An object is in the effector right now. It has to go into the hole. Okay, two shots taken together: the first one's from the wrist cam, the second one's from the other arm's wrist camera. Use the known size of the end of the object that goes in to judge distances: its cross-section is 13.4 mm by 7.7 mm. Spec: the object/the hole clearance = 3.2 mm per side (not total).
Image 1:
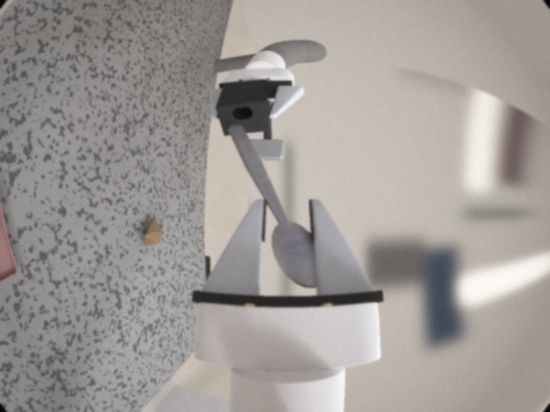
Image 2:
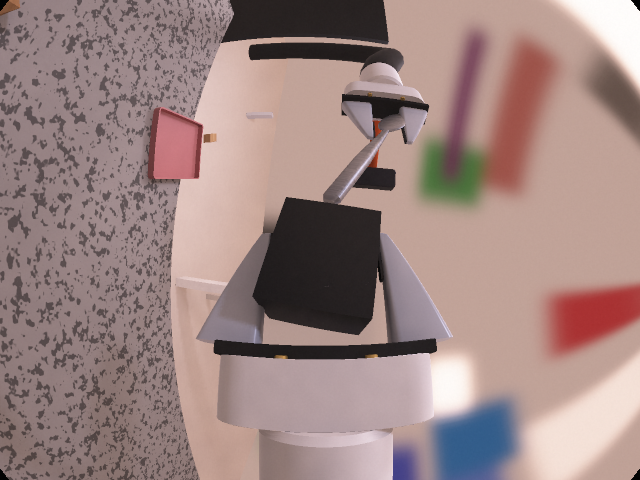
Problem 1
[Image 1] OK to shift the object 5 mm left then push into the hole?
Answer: Not yet. That move goes the wrong way. Swing the object's rear end 20° left and 7° away from the camera, pivoting on its leading end. Roll it 18° counterclockwise, as seen from its rear end. Move the object 5 mm right. Then slide it straight in.
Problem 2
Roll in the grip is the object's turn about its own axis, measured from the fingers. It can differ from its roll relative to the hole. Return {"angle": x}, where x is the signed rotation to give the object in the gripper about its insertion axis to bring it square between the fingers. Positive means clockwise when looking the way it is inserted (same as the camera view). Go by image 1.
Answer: {"angle": -16}
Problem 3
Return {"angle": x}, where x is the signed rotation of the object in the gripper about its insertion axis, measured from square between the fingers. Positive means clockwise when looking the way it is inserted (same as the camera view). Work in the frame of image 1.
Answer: {"angle": 16}
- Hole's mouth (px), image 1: (242, 113)
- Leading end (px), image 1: (234, 127)
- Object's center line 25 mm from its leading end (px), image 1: (242, 143)
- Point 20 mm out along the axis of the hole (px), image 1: (240, 125)
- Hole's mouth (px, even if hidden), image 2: (331, 231)
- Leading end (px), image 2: (328, 202)
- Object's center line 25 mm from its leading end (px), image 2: (346, 179)
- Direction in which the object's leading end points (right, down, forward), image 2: [-0.53, 0.72, -0.45]
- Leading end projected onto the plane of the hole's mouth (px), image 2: (322, 230)
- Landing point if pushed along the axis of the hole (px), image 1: (236, 114)
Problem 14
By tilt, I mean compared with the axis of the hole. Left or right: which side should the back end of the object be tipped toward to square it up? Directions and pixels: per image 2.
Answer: Left
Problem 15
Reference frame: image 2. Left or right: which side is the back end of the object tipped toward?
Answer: Right
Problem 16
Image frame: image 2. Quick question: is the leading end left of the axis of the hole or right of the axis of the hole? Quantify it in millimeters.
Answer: 5 mm left
